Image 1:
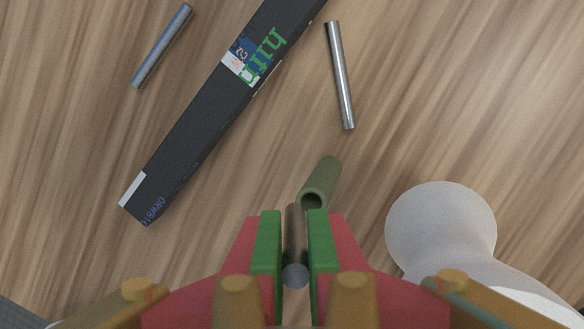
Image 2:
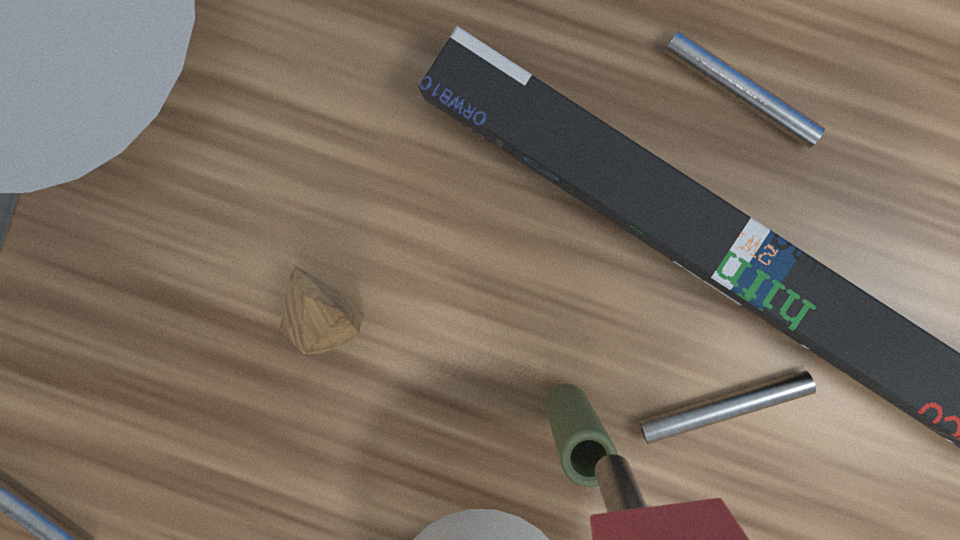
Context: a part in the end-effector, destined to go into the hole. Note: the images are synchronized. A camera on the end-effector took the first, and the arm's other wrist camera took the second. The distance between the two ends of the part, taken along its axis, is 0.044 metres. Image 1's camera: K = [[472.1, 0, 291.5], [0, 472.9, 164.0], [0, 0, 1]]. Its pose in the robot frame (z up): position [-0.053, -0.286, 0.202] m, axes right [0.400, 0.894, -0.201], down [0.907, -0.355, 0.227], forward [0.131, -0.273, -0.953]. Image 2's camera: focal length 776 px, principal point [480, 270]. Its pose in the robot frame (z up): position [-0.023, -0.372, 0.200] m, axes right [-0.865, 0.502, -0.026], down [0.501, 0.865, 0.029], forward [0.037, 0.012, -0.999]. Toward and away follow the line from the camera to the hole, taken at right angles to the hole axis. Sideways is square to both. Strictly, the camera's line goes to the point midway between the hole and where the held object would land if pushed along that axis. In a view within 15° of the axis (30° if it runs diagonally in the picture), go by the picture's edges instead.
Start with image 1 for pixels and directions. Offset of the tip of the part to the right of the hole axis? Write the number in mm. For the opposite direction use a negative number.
-3.1
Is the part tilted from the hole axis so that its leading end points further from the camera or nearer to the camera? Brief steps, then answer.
Leading end at [294, 212]
30 mm back along its center line: [295, 250]
If it were straight, that would be at [270, 251]
The difference has a component of 12.0 px nearer to the camera
At about 3.73 px/mm, that's 12.0 / 3.73 = 3.2 mm
Its back end leans asin(3.2 / 30) = 6° that way, so its leading end points further from the camera
Answer: Further
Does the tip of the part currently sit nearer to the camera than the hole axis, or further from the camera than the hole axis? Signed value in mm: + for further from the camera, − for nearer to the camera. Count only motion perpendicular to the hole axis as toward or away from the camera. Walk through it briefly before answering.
Image 1: leading end at [294, 212], hole at [310, 203]
Image 2: leading end at [612, 470], hole at [589, 459]
Let g be the gap along the axis, d the offset away from image 1's camera, and s the offset to the right in image 1
s ≈ -3.1 mm
In image 1 it looks 4.7 mm out along the axis: 0.35 g + 0.94 d + 0.03 s = 4.7
In image 2 it looks 3.2 mm out along the axis: 0.28 g - 0.67 d + 0.68 s = 3.2
Solving: g = 16.5 mm, d = -1.0 mm
Answer: -1.0
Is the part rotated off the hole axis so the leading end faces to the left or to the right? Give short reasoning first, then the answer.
Leading end at [294, 212]
30 mm back along its center line: [295, 250]
If it were straight, that would be at [270, 251]
The difference has a component of 21.0 px to the right
At about 4.13 px/mm, that's 21.0 / 4.13 = 5.1 mm
Its back end leans asin(5.1 / 30) = 10° that way, so its leading end points to the left
Answer: Left
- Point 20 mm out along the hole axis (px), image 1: [299, 223]
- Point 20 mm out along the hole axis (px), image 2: [603, 492]
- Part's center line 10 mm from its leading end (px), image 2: [623, 500]
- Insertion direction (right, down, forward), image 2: [0.03, -0.03, 1.00]
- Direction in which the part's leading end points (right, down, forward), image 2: [-0.01, -0.23, 0.97]
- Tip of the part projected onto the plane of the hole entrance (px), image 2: [600, 446]
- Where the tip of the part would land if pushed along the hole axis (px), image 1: [304, 196]
